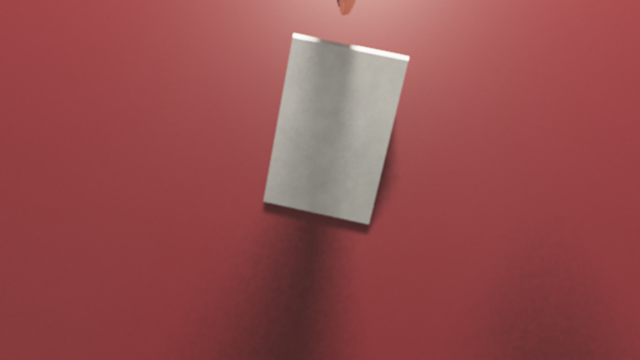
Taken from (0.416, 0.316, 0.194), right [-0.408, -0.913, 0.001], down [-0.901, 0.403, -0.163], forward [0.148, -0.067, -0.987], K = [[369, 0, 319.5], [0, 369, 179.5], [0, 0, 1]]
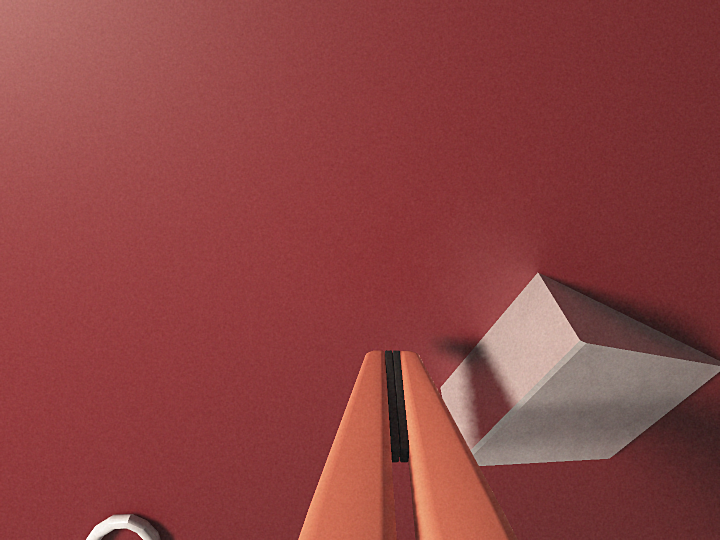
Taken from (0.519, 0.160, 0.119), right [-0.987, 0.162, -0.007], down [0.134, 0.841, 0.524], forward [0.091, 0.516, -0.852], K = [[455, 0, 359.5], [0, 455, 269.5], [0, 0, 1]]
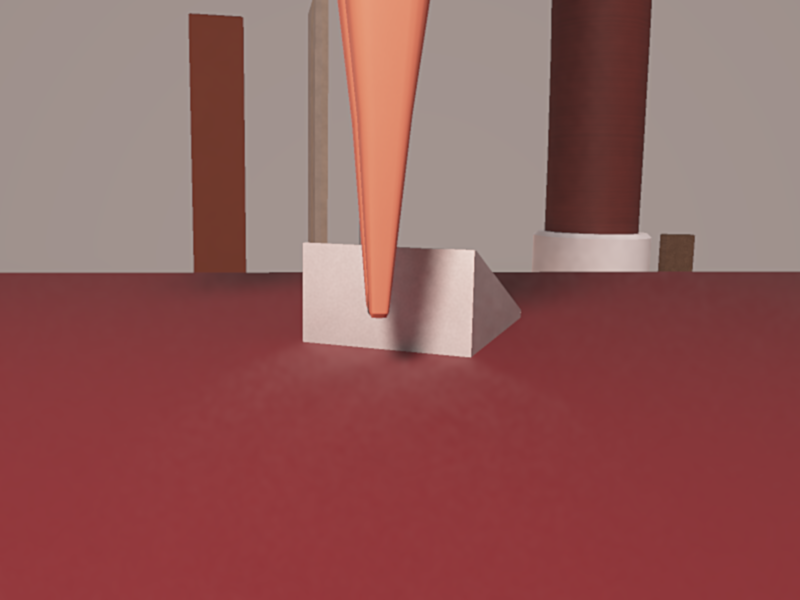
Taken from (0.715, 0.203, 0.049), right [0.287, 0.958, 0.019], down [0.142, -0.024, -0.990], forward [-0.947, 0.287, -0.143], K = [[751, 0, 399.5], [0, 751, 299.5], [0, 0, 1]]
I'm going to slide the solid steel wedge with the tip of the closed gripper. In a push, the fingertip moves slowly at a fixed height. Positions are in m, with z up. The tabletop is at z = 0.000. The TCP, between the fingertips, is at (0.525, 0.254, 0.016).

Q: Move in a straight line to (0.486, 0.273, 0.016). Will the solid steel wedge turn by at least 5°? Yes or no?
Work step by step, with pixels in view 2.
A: The push goes from (392, 355) to (524, 387).
In view 2, it goes mostly right.
The center of mass is at (564, 387). Projected to the push's height, it's at (570, 399).
The push's line passes through the center of mass.
Pushing right, through the center of mass, slides it with almost no turn.
Answer: No
